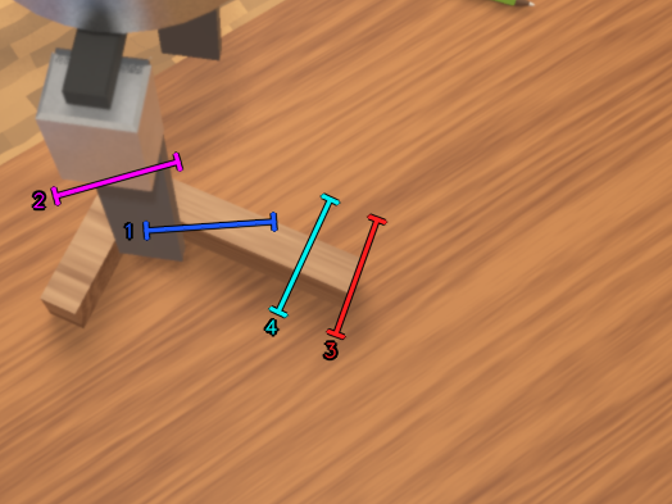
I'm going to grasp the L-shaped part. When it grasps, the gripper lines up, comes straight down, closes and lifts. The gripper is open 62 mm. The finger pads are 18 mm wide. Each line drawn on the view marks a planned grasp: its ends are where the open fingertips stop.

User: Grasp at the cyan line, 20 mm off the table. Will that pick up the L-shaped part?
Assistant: Yes.
